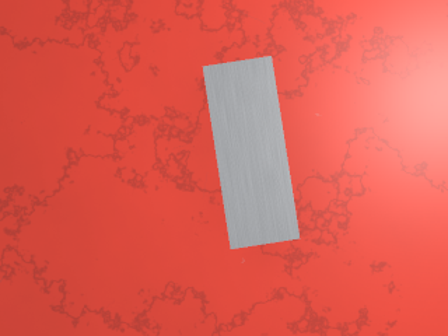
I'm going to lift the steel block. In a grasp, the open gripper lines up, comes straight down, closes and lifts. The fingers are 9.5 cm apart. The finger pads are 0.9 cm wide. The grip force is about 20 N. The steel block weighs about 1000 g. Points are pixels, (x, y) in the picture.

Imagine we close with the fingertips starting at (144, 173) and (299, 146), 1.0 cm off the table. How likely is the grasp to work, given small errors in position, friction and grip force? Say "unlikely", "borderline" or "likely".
likely
